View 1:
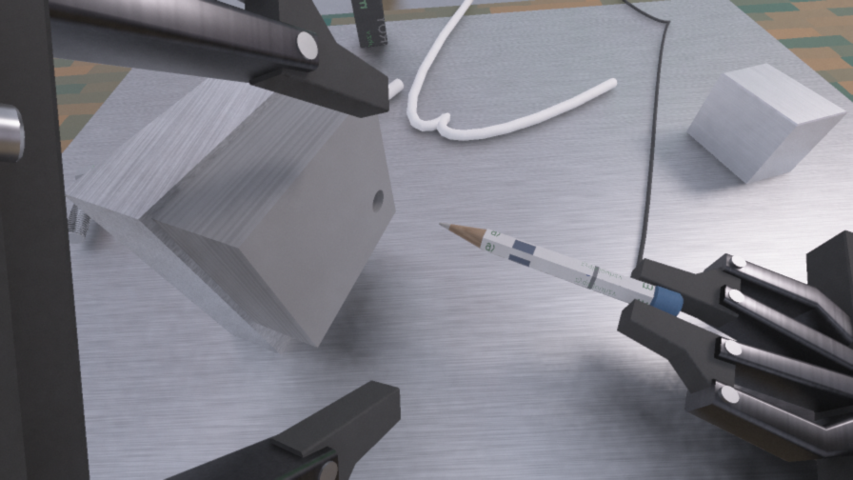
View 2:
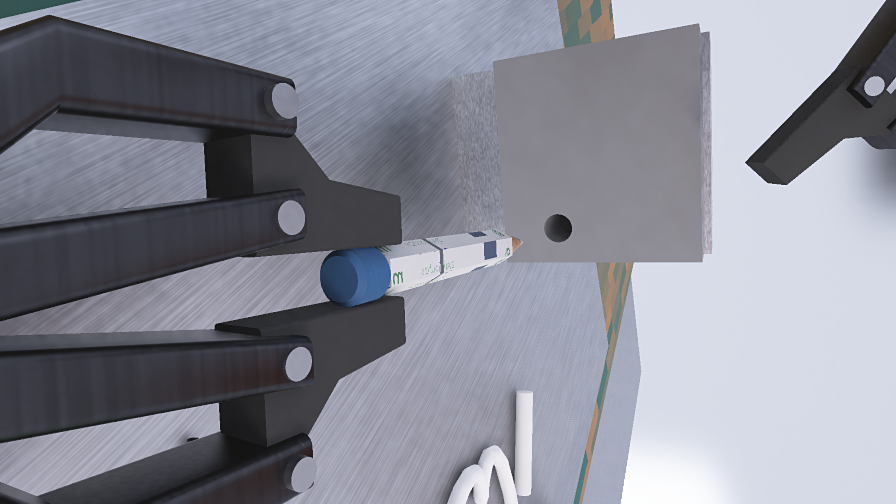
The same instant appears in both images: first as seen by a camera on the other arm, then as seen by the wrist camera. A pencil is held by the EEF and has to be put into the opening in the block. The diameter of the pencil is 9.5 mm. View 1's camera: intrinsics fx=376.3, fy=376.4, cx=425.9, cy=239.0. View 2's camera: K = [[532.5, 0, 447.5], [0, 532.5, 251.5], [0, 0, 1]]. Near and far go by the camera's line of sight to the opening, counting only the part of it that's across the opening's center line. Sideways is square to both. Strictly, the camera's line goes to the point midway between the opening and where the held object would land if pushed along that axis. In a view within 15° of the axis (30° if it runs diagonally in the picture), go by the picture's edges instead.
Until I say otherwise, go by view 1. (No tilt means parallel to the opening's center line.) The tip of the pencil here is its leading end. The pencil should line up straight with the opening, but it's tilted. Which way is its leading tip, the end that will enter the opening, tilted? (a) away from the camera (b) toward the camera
a
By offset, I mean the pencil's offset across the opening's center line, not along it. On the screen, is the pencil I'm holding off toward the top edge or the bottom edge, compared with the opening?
bottom
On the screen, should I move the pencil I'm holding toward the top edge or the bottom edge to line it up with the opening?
top
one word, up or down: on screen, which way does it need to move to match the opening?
up
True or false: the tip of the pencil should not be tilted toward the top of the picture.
True
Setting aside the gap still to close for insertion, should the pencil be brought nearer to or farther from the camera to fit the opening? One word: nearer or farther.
nearer
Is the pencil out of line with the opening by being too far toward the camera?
No
